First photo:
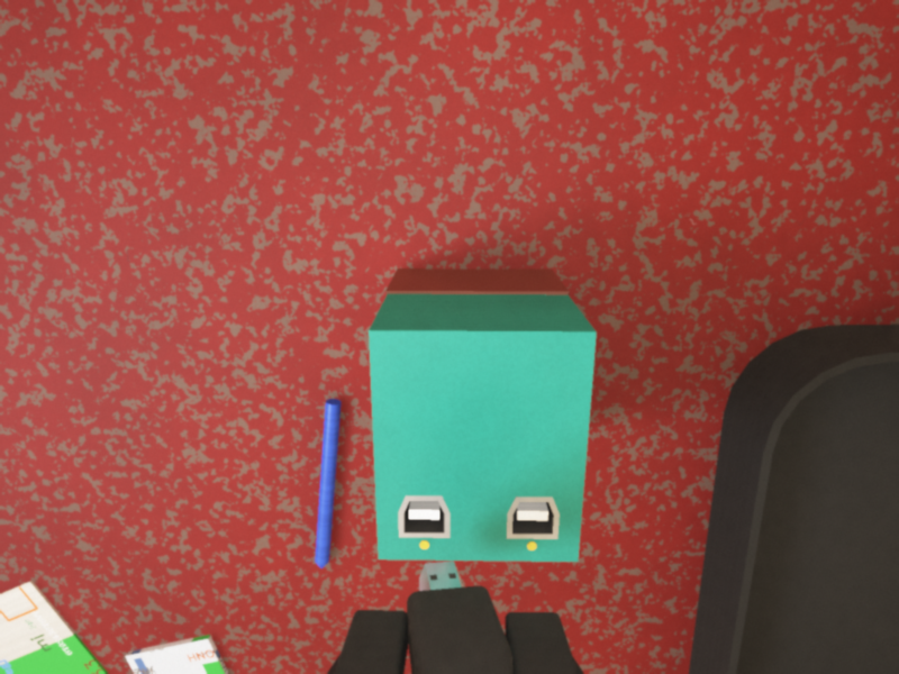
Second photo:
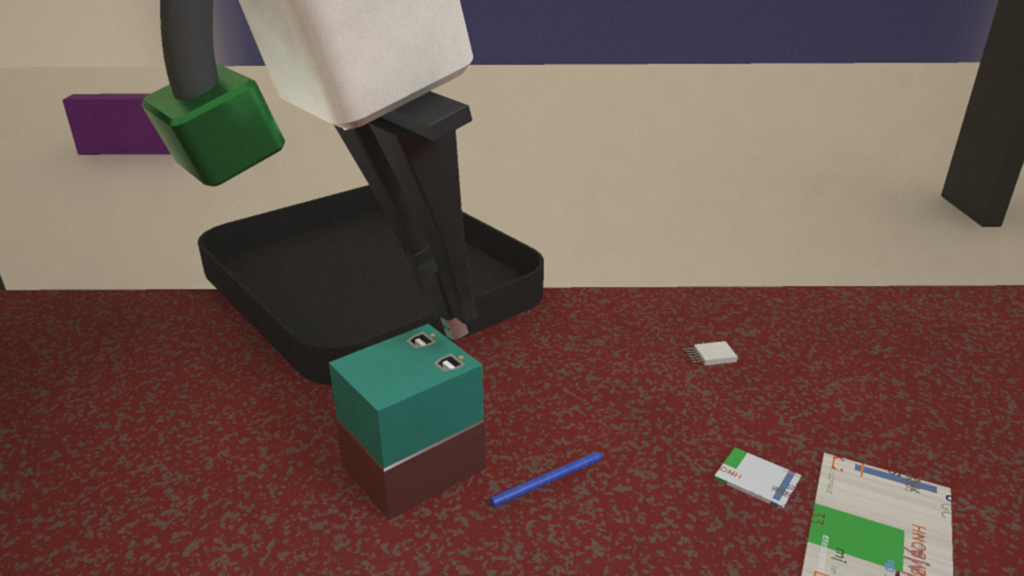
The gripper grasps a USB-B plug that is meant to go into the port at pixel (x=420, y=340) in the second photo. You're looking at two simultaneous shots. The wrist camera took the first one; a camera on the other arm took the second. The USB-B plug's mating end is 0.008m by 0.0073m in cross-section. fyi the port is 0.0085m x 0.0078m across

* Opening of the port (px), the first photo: (533, 518)
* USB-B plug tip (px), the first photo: (439, 579)
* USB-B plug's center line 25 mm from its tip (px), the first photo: (459, 663)
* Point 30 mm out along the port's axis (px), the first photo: (555, 629)
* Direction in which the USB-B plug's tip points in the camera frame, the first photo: [-0.14, -0.12, 0.98]
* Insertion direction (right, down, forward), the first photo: [0.02, -0.30, 0.95]
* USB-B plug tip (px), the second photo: (457, 334)
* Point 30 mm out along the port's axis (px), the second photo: (416, 282)
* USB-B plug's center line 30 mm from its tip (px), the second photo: (437, 275)
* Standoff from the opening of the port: 10.0 mm
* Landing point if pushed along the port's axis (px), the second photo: (457, 353)
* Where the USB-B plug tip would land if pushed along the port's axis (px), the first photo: (441, 546)

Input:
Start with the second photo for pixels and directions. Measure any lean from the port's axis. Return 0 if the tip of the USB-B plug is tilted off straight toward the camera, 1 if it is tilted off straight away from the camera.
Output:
0

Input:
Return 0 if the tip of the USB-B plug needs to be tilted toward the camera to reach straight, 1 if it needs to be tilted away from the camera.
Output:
1

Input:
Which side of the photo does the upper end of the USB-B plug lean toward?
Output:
The left.

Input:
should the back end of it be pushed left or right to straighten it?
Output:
right

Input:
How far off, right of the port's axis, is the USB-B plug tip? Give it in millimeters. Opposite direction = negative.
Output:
16.3

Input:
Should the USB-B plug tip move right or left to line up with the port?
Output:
Left

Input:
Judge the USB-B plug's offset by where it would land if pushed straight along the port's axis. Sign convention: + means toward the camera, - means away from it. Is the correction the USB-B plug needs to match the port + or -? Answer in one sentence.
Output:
The correction is -.
